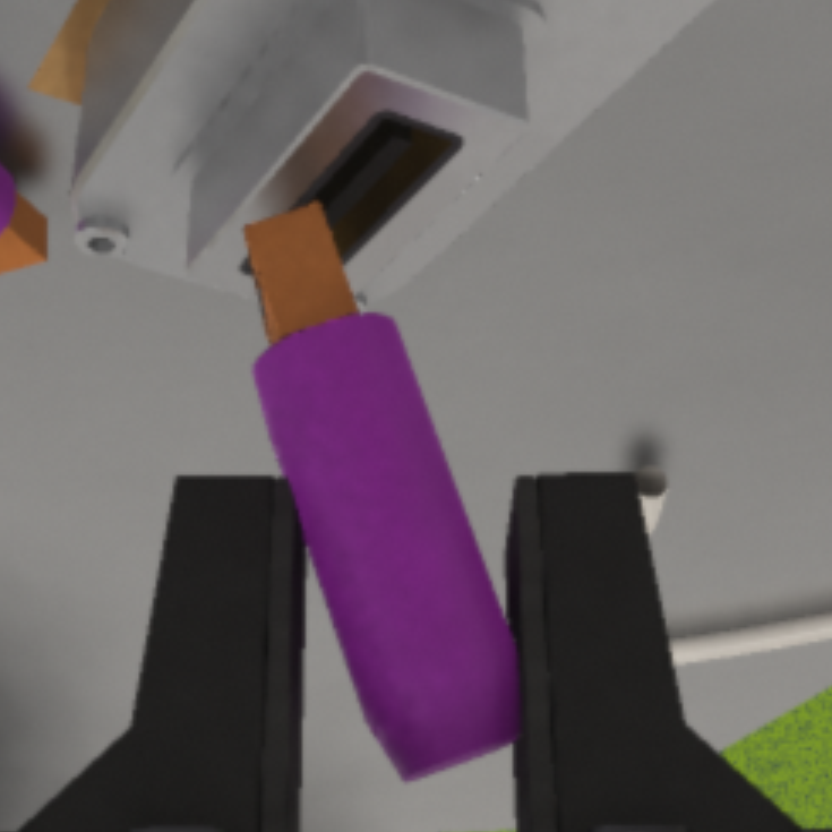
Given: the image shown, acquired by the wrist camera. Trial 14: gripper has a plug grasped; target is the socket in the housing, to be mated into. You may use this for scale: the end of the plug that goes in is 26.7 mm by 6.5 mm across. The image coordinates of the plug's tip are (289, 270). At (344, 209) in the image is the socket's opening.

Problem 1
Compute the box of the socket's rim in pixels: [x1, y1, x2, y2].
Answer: [247, 116, 454, 287]

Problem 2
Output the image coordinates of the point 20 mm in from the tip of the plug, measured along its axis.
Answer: (362, 480)

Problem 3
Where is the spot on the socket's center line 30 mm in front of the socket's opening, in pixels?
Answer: (340, 510)

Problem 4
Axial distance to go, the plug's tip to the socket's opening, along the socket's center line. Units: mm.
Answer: 7.7 mm

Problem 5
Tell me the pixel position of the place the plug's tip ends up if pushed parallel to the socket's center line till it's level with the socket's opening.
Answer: (291, 198)

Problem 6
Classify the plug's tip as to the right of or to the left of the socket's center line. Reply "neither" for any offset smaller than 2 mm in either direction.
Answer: left

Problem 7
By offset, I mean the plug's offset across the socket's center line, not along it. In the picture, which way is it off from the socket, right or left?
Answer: left

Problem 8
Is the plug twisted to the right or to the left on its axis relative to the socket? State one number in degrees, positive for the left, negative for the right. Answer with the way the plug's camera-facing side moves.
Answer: 31

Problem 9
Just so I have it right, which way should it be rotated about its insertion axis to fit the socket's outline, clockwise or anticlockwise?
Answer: Clockwise

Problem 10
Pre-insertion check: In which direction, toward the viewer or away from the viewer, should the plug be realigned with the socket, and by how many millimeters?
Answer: Away from the viewer, 1.4 mm

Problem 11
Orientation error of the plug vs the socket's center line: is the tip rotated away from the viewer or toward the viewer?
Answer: toward

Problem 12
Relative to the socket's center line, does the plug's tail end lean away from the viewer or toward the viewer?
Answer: away

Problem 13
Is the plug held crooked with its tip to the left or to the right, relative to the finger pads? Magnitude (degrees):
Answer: left, 19°
